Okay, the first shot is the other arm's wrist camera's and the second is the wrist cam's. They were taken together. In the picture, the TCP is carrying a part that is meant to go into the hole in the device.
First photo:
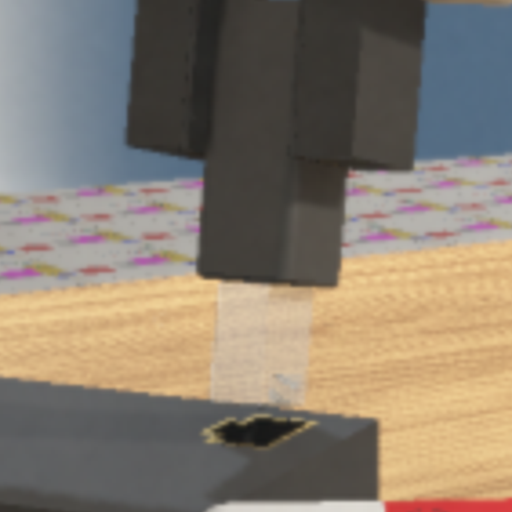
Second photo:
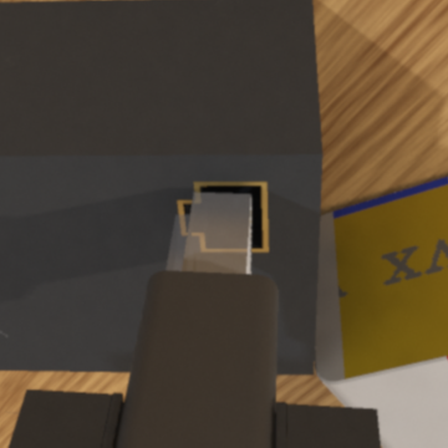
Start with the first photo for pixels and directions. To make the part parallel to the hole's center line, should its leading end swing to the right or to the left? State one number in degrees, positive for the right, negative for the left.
+5
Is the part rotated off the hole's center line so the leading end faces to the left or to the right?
left
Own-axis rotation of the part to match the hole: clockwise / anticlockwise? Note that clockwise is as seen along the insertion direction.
anticlockwise
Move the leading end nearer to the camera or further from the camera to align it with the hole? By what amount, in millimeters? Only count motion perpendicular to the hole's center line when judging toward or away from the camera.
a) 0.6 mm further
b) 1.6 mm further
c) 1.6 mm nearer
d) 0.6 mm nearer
c
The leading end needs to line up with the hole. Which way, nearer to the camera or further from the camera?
nearer
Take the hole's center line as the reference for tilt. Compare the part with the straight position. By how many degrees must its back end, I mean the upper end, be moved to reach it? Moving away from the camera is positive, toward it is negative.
-12°
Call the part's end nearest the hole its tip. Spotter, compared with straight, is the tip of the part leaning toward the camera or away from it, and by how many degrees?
Toward the camera, 12°
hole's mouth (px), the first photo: [261, 431]
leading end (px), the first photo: [258, 405]
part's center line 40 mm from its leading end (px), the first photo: [284, 81]
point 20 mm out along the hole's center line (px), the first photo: [260, 272]
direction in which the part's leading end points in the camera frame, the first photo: [-0.07, 1.00, -0.02]
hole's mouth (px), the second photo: [232, 218]
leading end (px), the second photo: [223, 231]
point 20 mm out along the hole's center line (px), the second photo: [227, 369]
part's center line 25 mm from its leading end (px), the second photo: [205, 403]
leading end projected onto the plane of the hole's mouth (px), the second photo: [223, 211]
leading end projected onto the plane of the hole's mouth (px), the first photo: [258, 428]
